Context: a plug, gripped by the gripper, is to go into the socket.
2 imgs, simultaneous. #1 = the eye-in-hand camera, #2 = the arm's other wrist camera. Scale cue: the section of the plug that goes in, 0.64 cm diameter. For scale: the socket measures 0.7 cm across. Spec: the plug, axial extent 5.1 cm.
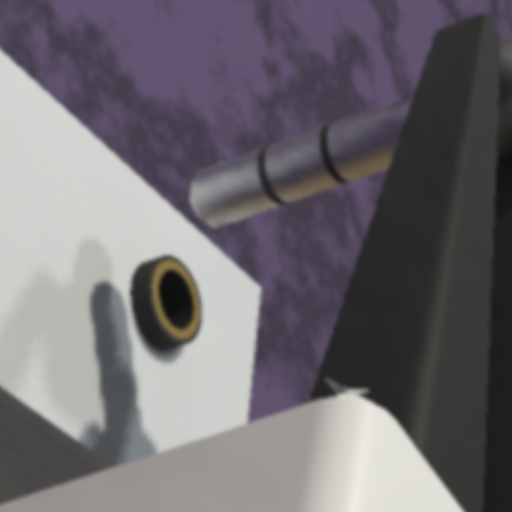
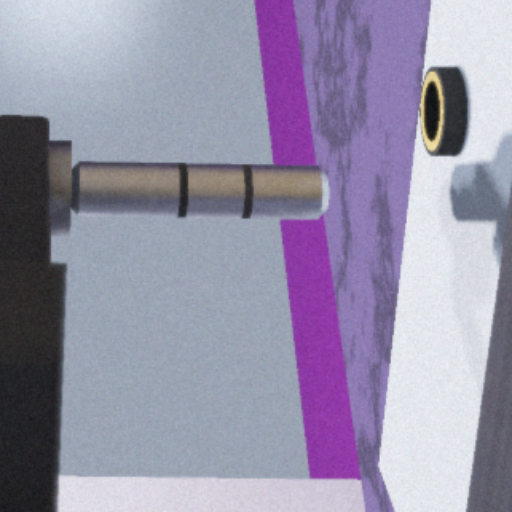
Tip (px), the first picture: (201, 200)
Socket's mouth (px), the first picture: (176, 299)
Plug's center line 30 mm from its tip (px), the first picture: (448, 115)
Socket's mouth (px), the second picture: (432, 111)
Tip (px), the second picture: (325, 192)
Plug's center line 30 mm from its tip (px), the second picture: (70, 188)
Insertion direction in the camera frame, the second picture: [1.00, 0.02, 0.03]
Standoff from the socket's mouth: 11 mm
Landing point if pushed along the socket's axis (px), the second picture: (416, 194)
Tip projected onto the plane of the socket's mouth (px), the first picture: (118, 230)

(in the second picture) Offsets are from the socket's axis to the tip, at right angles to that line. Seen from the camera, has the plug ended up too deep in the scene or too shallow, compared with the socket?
Too deep

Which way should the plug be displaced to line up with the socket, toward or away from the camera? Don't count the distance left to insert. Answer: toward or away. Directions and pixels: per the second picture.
toward

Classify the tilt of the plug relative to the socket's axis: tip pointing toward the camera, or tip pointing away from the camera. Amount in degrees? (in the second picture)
0.0 degrees

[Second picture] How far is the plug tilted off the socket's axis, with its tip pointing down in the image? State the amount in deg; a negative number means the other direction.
0.0

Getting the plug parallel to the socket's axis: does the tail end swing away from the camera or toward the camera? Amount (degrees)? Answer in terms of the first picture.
0.0 degrees

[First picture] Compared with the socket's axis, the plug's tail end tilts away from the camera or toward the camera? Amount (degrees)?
0.0 degrees

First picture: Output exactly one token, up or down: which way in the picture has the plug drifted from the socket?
up

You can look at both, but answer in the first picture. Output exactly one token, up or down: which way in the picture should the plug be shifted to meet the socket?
down
